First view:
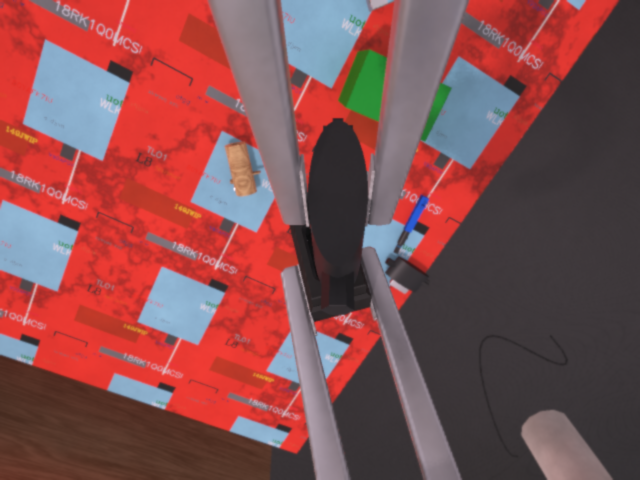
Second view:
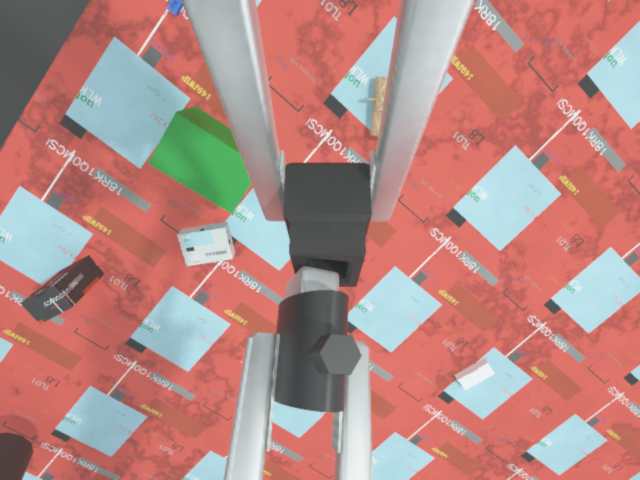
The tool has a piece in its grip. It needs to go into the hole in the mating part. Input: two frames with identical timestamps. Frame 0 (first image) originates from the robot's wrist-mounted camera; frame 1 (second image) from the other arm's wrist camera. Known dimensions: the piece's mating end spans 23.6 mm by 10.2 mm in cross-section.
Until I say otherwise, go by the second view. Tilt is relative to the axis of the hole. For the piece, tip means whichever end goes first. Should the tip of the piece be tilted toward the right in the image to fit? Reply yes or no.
no
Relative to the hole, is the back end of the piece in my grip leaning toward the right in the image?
No
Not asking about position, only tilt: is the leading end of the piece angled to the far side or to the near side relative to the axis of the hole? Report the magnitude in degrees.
3° to the near side
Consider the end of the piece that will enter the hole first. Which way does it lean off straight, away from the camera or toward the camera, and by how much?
Toward the camera, 3°
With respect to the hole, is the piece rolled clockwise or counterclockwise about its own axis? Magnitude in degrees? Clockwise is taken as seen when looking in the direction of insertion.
15° clockwise
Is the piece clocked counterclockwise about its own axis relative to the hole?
No
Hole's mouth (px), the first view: (326, 247)
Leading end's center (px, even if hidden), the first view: (337, 241)
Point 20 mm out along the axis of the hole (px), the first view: (321, 219)
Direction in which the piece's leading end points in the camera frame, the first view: [0.04, 0.46, 0.89]
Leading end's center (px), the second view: (312, 277)
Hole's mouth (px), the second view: (327, 273)
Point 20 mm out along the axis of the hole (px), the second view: (327, 351)
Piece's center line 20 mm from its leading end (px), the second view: (306, 355)
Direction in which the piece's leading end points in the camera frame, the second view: [0.06, -0.95, 0.30]
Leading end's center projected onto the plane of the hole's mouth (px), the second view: (312, 274)
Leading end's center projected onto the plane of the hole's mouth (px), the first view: (337, 242)
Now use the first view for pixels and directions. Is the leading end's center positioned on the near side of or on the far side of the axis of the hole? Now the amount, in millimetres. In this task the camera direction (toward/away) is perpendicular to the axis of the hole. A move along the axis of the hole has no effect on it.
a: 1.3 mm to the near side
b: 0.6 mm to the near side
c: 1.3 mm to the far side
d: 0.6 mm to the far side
c
